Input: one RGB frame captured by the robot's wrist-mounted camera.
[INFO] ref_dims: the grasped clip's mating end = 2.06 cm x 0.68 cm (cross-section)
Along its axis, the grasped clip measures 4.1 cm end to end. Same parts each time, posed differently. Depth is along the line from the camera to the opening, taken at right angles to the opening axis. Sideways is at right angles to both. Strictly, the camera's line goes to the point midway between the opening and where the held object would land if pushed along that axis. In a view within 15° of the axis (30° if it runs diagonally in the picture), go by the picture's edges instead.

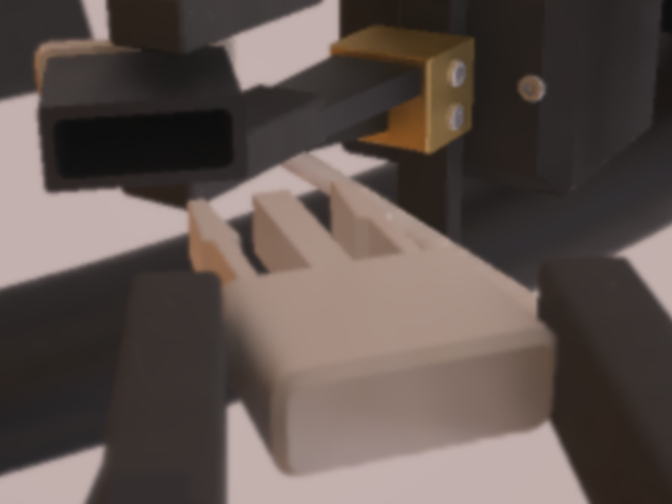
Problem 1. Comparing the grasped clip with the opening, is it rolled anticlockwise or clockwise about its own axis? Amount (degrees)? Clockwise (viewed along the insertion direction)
0 degrees
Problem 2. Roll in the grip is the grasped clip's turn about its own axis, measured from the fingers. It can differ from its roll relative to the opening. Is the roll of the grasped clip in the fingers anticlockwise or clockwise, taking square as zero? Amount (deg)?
0 degrees
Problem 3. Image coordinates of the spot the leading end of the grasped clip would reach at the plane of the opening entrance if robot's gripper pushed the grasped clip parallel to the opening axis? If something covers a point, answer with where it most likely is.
[255, 176]

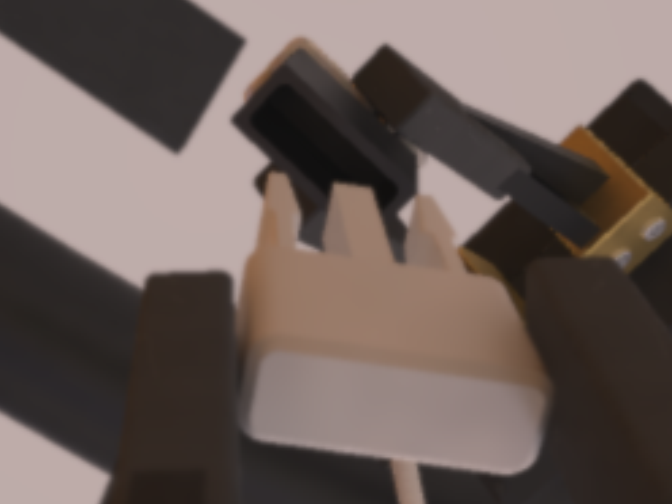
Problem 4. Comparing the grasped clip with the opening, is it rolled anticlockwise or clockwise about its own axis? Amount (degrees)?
anticlockwise, 33 degrees
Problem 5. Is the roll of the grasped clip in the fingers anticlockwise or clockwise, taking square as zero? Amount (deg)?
clockwise, 11 degrees
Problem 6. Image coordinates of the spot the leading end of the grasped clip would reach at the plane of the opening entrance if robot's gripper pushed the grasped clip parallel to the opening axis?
[356, 170]

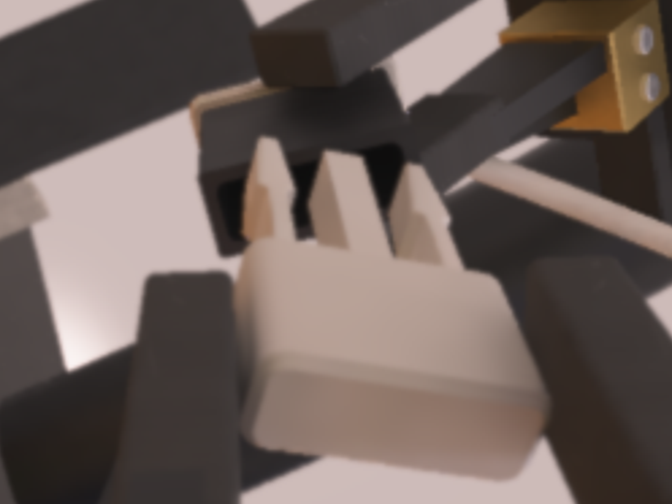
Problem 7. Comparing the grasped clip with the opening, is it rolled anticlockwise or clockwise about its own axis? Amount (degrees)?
clockwise, 27 degrees
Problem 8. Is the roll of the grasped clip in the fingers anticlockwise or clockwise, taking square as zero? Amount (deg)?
clockwise, 15 degrees
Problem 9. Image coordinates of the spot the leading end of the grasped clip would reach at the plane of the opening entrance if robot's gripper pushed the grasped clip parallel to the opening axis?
[333, 173]

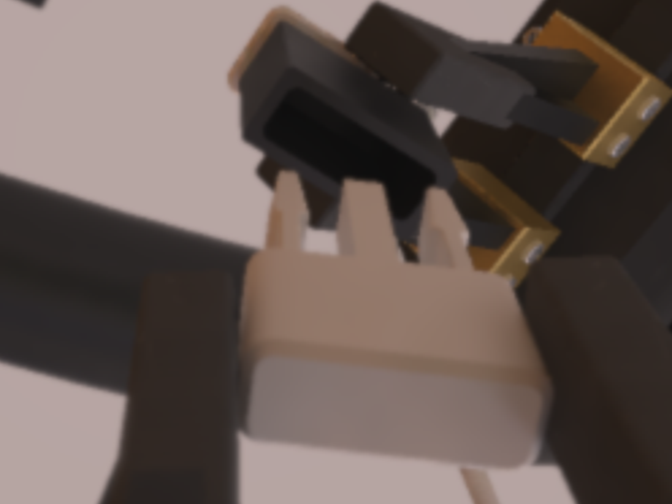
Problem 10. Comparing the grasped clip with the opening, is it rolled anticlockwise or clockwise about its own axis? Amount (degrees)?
anticlockwise, 27 degrees
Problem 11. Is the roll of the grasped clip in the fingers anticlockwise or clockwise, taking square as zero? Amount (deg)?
clockwise, 9 degrees
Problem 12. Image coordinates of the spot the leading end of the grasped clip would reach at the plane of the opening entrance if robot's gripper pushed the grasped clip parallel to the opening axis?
[348, 174]

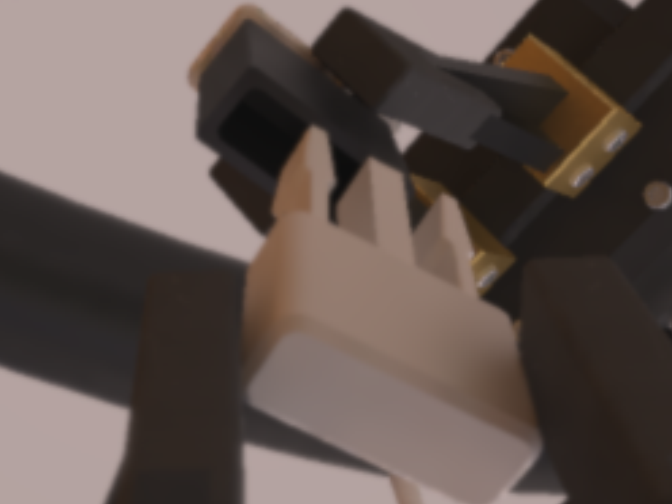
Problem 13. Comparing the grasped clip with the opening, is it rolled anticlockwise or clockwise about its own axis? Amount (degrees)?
anticlockwise, 10 degrees
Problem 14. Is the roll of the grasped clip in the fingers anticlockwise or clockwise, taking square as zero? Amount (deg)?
clockwise, 30 degrees
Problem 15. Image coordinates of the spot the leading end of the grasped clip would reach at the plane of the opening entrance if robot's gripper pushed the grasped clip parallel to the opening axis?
[363, 170]

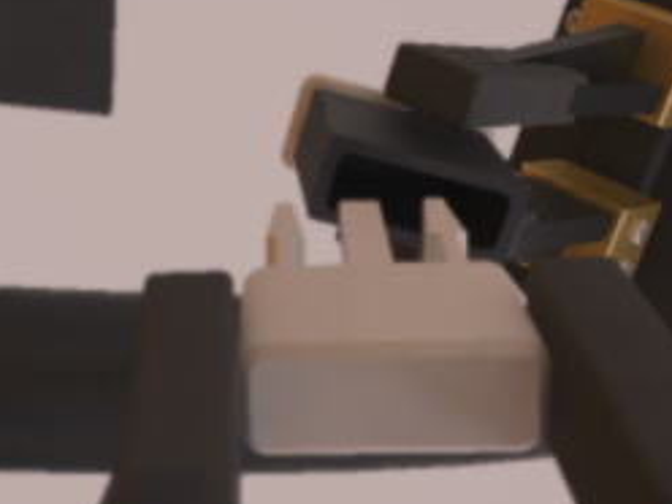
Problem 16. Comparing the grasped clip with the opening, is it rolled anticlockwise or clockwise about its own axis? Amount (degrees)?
anticlockwise, 18 degrees
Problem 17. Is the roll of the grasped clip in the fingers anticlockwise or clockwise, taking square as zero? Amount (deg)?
0 degrees
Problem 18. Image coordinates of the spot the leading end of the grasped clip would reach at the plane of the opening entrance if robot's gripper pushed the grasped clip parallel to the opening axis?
[350, 206]

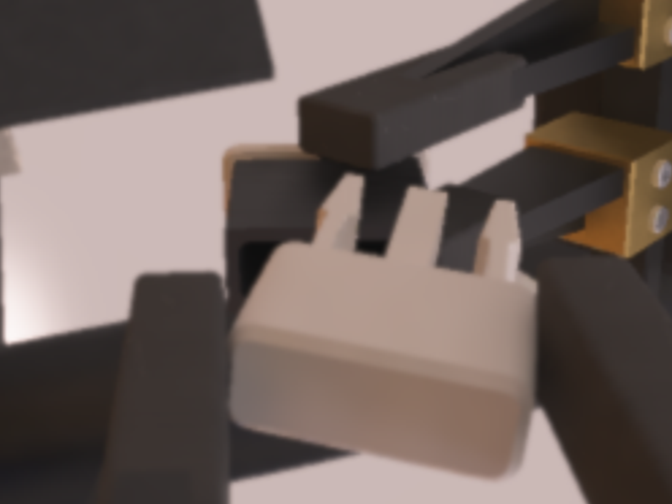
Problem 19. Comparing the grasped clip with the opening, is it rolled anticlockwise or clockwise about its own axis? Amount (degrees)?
clockwise, 7 degrees
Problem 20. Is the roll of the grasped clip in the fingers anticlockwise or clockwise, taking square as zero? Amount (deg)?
clockwise, 7 degrees
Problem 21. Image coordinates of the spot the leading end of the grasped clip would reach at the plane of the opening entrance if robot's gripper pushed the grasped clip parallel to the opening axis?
[422, 207]

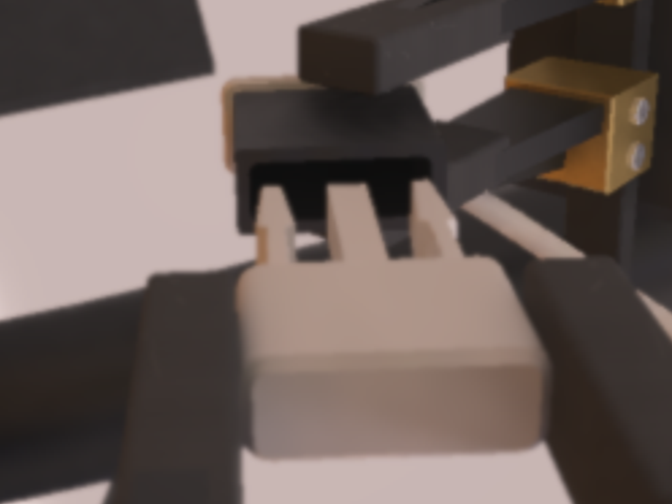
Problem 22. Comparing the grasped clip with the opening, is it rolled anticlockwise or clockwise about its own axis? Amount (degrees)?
0 degrees
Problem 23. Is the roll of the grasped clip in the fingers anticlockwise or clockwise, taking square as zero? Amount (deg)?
0 degrees
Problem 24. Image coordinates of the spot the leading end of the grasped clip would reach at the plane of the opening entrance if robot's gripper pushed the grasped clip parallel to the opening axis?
[340, 189]
